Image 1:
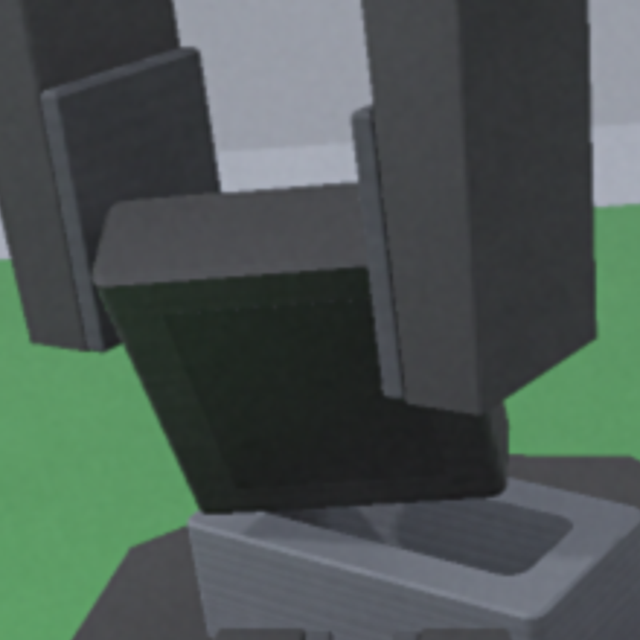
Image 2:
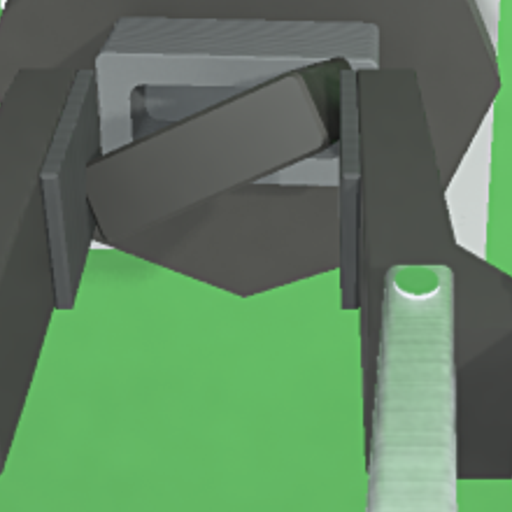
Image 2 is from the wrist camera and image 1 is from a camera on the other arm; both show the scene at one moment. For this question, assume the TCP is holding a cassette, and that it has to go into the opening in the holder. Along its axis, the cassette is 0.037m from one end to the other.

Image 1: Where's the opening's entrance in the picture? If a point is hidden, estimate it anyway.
(411, 514)

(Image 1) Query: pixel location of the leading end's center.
(355, 469)

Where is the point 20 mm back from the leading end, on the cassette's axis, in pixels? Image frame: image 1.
(313, 347)

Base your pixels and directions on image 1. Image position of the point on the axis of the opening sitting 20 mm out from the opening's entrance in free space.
(392, 350)

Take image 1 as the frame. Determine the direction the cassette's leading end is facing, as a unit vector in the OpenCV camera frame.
[0.14, 0.61, 0.78]

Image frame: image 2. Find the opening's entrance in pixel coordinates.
(237, 122)

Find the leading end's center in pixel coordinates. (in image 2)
(265, 127)

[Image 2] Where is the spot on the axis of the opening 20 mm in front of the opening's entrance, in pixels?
(221, 184)

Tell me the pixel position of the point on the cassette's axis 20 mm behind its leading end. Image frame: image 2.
(232, 142)

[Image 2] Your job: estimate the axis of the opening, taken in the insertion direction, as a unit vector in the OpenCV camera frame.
[0.06, -0.36, 0.93]

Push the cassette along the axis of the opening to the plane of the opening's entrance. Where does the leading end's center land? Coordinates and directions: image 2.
(268, 111)

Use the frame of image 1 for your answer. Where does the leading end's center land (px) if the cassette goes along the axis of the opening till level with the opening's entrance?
(361, 513)

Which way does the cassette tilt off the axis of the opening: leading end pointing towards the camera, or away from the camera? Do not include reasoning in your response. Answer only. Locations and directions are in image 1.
away

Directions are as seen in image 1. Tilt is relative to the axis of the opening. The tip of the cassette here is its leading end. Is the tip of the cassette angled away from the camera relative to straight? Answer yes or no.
yes

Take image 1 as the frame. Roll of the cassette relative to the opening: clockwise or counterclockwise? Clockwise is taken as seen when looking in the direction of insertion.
counterclockwise

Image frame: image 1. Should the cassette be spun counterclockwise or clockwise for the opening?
Clockwise

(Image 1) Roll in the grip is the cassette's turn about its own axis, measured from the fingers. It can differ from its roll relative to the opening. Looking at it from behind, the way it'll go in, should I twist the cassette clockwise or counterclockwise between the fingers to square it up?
clockwise

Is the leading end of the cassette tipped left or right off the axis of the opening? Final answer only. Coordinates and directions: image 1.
right

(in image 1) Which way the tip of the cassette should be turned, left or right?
It should be turned to the left.

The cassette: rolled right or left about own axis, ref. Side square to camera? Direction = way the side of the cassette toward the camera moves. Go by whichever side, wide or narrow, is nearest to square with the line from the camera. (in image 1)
left

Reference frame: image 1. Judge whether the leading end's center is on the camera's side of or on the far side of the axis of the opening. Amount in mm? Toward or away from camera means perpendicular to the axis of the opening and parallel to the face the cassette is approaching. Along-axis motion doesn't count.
1.6 mm to the far side

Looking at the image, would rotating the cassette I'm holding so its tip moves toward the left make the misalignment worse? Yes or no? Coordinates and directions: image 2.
No

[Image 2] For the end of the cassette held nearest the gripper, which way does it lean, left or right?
left

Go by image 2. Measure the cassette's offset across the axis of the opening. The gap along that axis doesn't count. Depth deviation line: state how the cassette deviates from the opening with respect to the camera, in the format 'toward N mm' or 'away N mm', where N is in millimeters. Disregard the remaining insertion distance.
toward 3.3 mm

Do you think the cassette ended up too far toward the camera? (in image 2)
Yes
